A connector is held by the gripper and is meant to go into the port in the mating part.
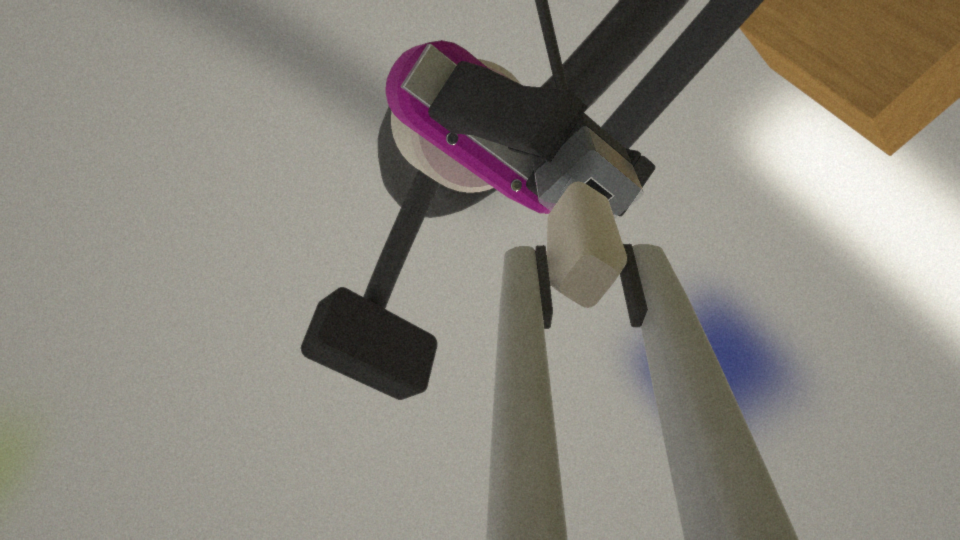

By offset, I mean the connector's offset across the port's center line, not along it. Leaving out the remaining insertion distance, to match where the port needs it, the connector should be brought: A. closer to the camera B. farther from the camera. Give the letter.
B

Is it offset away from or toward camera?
Toward

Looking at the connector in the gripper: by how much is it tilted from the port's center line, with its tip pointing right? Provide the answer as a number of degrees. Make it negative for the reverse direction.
1

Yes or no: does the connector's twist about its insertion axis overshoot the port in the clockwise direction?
No

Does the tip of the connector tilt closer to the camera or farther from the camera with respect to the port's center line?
farther

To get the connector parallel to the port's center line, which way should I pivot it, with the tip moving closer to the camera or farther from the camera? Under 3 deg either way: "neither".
closer

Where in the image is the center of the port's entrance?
[590, 196]

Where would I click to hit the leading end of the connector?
[575, 197]

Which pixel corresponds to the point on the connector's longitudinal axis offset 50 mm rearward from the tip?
[587, 278]

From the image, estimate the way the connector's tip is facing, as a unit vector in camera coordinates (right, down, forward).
[0.12, -0.39, 0.91]

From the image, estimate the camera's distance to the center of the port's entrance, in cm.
15.3 cm

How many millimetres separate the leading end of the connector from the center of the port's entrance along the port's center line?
7.4 mm

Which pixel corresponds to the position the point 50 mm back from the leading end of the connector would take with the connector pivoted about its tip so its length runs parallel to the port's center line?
[613, 349]

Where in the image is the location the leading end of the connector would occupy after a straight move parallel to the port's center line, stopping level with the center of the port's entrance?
[571, 182]
